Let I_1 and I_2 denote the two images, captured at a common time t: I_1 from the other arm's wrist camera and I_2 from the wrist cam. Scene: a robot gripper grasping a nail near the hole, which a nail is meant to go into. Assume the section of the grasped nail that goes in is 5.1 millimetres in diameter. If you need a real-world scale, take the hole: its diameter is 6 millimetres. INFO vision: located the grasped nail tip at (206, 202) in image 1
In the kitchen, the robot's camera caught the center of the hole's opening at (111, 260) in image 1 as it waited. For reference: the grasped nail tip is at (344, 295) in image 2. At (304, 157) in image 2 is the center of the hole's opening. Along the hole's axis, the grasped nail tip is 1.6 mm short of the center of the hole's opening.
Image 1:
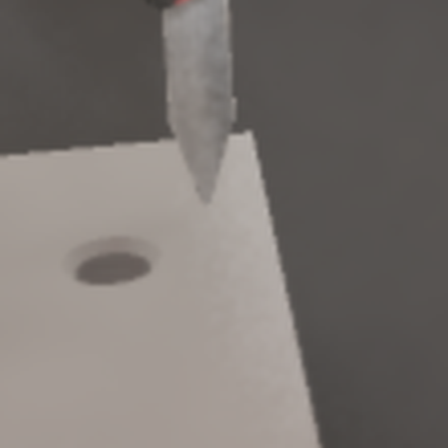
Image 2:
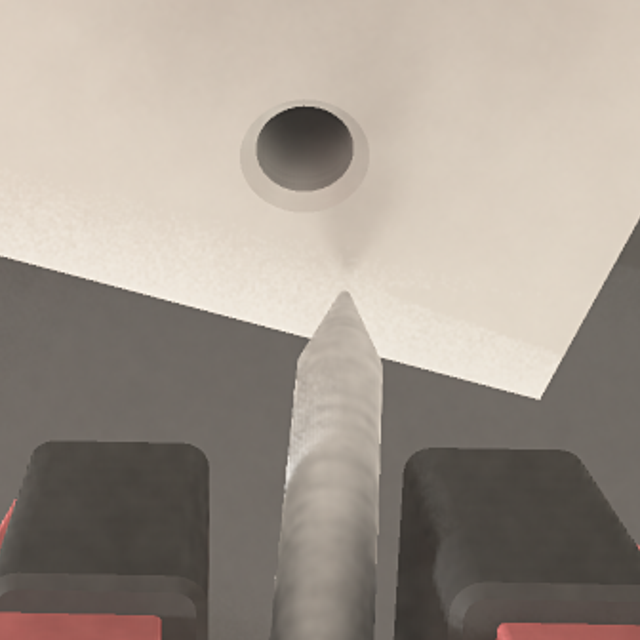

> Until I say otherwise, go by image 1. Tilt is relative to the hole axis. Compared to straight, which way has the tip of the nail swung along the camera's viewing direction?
Away from the camera

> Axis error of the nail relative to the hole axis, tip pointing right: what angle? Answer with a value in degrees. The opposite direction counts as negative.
-1.4

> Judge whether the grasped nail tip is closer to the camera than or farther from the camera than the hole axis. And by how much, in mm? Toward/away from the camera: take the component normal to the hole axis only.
farther, 5 mm

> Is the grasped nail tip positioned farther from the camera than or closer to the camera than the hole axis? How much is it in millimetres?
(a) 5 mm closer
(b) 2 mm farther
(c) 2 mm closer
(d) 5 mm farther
d
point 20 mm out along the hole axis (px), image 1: (87, 28)
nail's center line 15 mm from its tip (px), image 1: (197, 37)
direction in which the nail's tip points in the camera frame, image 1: [-0.04, 0.87, 0.48]
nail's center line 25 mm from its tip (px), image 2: (326, 575)
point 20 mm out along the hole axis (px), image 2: (303, 354)
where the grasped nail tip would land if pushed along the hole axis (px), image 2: (344, 281)
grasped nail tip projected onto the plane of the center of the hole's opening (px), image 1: (207, 219)
